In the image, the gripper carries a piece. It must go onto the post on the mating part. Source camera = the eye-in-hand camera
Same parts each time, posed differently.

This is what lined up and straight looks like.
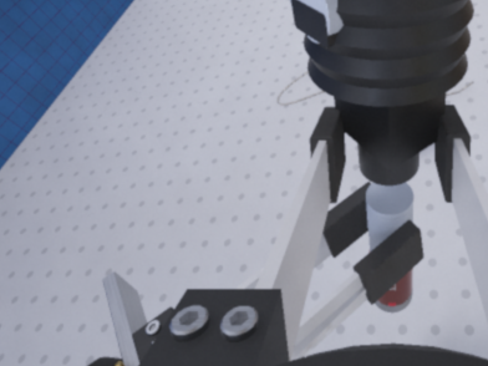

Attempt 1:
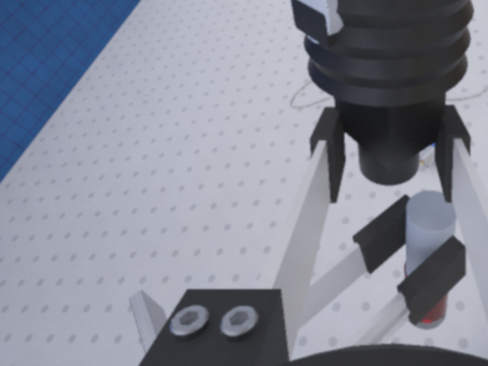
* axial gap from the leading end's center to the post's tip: 19.2 mm

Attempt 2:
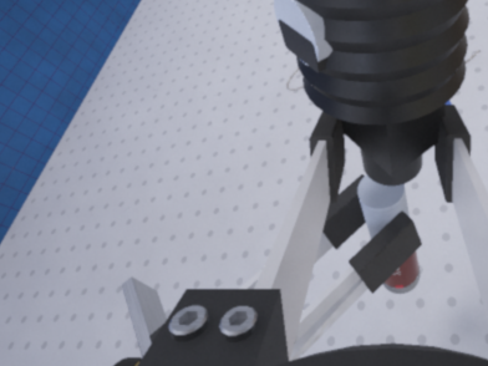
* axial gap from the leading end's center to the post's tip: 18.3 mm

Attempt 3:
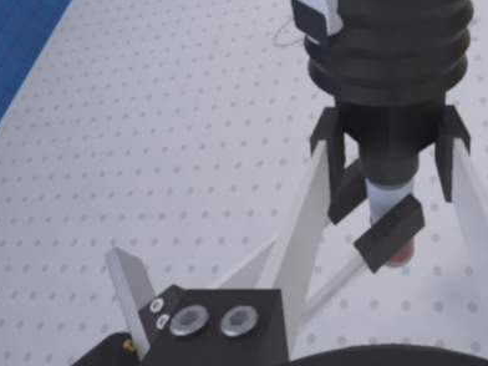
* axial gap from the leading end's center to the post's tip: 4.5 mm

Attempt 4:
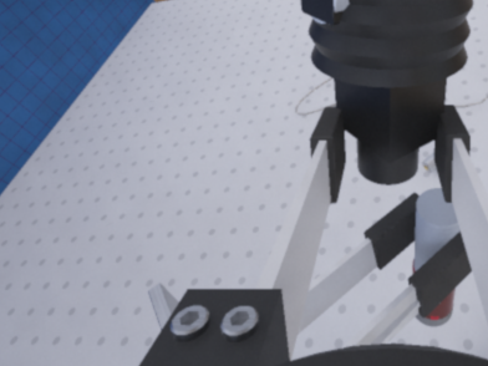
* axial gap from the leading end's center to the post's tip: 24.7 mm
